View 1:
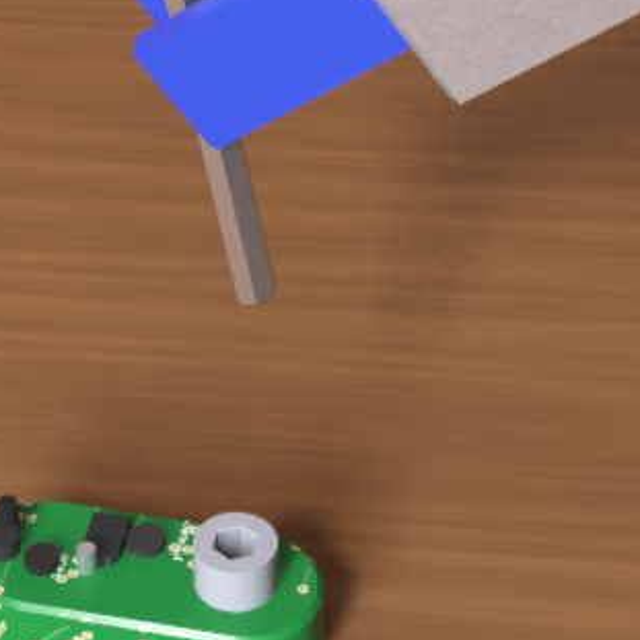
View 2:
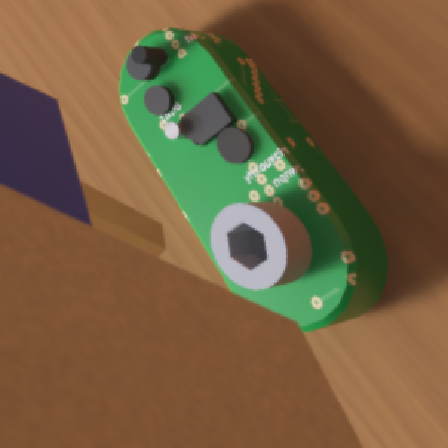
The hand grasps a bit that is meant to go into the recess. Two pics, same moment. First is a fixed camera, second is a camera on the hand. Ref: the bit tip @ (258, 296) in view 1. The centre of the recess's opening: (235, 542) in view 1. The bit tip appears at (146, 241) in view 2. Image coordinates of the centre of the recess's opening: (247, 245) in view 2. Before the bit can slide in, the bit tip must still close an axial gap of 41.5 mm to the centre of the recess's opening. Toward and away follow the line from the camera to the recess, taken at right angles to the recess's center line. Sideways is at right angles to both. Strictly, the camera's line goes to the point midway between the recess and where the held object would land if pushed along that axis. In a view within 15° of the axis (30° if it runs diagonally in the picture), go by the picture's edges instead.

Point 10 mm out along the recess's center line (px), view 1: (234, 495)
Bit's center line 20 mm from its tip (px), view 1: (228, 173)
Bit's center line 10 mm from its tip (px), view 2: (100, 218)
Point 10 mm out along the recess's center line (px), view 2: (215, 250)
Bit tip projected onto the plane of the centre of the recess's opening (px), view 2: (298, 224)
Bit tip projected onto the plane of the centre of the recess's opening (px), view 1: (260, 500)

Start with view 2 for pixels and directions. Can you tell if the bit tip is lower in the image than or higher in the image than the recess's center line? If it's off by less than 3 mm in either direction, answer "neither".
neither

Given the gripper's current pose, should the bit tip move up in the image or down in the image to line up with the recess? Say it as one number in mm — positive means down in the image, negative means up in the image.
2.1

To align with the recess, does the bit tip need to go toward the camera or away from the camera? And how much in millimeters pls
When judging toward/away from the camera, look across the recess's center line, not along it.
Away, 9.5 mm

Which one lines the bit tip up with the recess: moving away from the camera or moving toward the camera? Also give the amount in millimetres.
Away, 9.5 mm

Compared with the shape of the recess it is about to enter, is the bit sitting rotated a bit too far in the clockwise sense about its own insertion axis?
No

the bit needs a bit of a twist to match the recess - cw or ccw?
cw

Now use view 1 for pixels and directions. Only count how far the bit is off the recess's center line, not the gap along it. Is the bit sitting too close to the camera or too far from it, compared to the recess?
Too far

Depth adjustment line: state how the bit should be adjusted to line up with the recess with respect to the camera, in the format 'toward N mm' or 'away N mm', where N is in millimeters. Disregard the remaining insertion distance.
toward 9.0 mm
